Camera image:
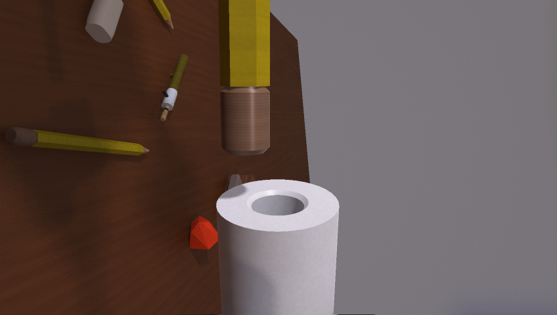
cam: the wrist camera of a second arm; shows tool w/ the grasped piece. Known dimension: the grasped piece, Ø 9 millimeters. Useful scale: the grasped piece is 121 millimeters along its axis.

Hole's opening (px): (277,201)
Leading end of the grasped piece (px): (245,151)
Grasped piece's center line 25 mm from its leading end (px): (244,11)
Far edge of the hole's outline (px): (276,191)
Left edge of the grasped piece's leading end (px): (227,151)
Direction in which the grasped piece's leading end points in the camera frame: [-0.01, 0.98, 0.20]
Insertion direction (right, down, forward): [0.00, 0.95, 0.31]
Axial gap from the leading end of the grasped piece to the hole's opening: 10.3 mm
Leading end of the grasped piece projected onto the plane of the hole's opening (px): (247,202)
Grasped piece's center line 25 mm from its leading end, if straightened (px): (242,9)
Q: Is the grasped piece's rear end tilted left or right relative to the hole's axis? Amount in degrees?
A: Right, 1°
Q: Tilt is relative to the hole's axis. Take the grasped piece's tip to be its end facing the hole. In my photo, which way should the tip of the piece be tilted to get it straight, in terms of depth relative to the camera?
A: Away from the camera
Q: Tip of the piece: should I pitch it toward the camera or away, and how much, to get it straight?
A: Away, 6°
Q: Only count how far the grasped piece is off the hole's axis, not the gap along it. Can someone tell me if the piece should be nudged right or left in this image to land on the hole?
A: It should be nudged right.
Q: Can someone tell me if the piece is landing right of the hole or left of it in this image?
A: It's landing left of it.
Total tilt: 7°
